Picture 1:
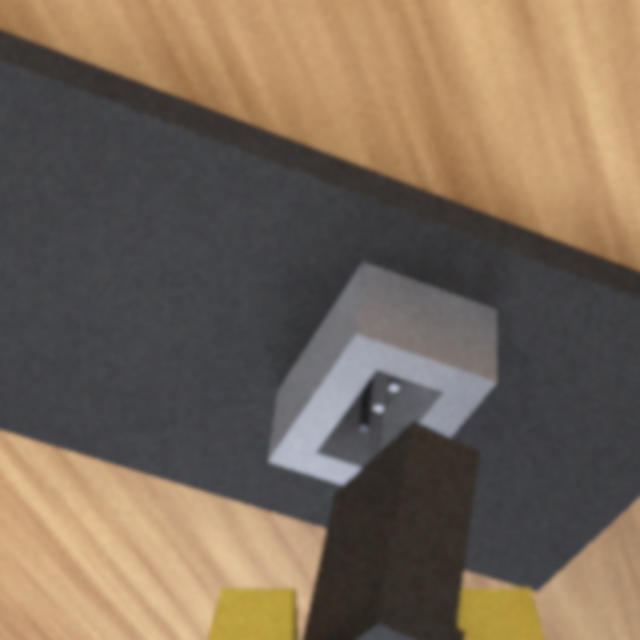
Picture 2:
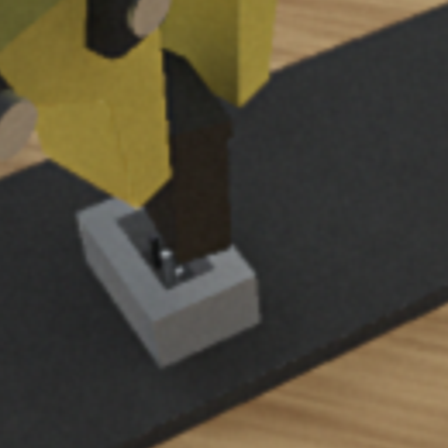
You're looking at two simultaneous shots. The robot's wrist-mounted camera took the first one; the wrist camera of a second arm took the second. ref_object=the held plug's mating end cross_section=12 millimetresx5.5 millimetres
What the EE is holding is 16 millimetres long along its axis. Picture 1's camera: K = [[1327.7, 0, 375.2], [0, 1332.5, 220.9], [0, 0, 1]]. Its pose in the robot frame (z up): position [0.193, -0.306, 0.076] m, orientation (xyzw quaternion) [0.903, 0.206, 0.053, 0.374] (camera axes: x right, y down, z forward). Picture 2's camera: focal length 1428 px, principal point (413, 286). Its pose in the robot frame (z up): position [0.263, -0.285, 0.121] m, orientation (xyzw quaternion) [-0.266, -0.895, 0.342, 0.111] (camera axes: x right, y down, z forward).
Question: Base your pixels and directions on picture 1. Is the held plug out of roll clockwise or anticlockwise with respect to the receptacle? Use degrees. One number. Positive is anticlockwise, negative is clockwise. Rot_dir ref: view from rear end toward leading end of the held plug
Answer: -5.0

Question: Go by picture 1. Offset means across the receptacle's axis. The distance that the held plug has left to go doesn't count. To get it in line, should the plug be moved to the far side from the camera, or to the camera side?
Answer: To the far side from the camera, 5.5 mm.

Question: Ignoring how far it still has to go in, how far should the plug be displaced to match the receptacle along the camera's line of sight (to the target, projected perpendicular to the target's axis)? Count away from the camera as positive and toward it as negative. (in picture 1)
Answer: +5.5 mm

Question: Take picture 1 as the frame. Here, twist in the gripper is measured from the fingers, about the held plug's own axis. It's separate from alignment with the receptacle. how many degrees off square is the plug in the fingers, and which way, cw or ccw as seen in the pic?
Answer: 29.2° cw
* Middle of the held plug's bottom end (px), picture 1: (405, 470)
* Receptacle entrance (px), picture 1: (377, 423)
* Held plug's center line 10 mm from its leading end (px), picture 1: (383, 592)
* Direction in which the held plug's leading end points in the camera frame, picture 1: [0.16, -0.70, 0.70]
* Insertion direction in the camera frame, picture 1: [0.06, -0.70, 0.72]
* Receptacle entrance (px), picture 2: (164, 243)
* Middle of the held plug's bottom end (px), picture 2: (182, 223)
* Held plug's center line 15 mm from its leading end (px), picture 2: (174, 99)
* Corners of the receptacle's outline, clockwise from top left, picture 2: (114, 219), (162, 199), (216, 268), (166, 291)
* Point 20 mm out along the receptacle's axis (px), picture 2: (140, 99)
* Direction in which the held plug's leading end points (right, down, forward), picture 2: [-0.06, 0.74, 0.67]
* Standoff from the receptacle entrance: 8.2 mm
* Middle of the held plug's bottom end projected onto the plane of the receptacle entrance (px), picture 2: (190, 278)
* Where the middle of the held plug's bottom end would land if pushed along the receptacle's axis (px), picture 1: (409, 382)
